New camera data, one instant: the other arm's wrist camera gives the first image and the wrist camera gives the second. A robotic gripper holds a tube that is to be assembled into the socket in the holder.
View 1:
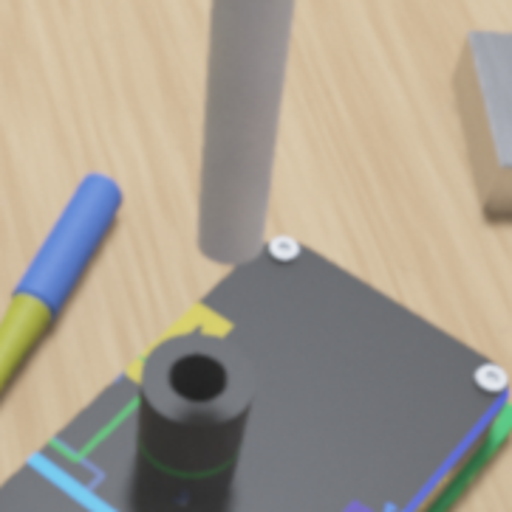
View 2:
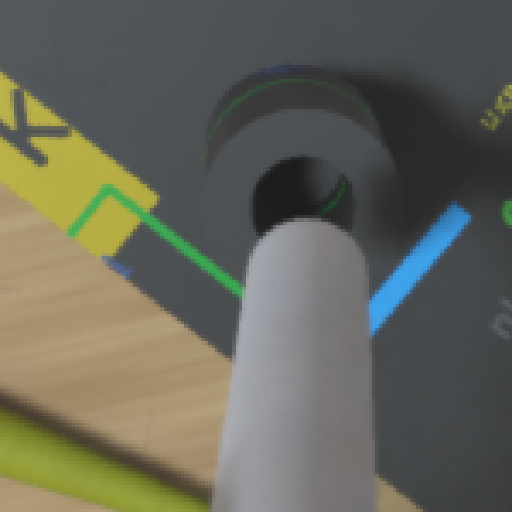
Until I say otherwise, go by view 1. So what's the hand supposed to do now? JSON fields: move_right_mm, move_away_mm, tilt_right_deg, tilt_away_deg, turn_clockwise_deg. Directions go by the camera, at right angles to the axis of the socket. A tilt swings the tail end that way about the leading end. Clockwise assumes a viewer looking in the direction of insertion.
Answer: {"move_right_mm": -1.6, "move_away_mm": -1.3, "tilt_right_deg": 3, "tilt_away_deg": -3, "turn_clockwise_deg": 0}

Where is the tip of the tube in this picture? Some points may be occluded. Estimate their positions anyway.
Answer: (229, 241)

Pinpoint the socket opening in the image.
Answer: (198, 377)

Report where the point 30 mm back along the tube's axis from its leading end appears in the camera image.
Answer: (248, 50)

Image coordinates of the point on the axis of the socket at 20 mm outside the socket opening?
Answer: (209, 298)

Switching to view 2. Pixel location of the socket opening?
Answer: (303, 207)

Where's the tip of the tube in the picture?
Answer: (307, 277)

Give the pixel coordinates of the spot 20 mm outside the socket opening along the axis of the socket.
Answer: (313, 262)

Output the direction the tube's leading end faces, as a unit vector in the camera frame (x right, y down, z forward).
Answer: [0.06, -0.19, 0.98]

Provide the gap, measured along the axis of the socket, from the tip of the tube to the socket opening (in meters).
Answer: 0.0312 m

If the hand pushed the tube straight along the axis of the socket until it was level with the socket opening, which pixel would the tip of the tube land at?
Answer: (292, 189)

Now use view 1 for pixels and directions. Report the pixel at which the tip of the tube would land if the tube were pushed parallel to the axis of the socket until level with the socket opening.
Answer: (208, 372)
